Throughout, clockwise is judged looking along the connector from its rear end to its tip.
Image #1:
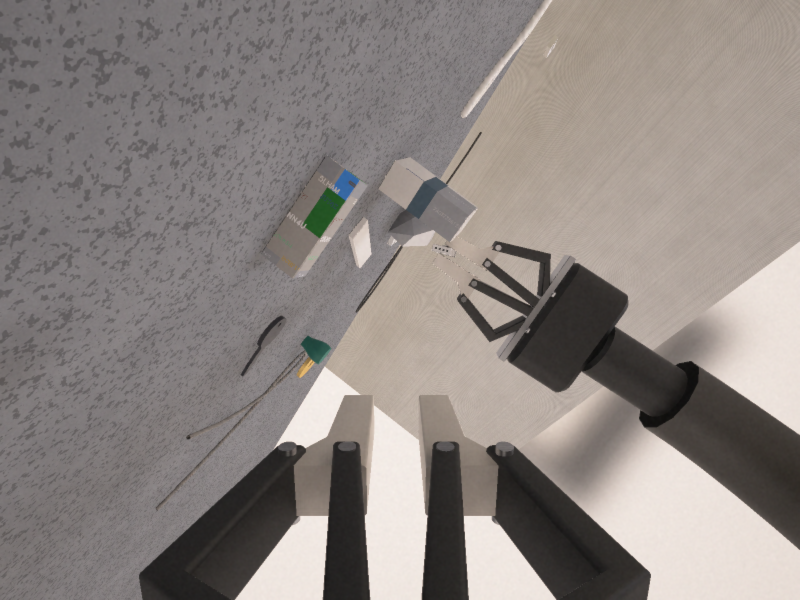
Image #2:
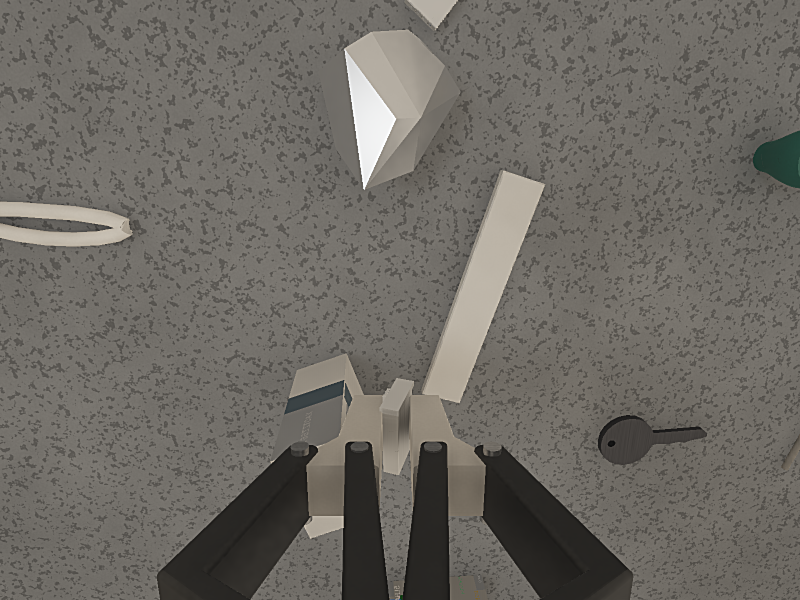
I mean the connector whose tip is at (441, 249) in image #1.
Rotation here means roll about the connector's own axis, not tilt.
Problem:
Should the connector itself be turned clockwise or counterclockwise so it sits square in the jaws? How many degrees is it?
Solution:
Counterclockwise, 18°

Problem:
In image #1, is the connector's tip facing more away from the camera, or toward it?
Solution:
Toward
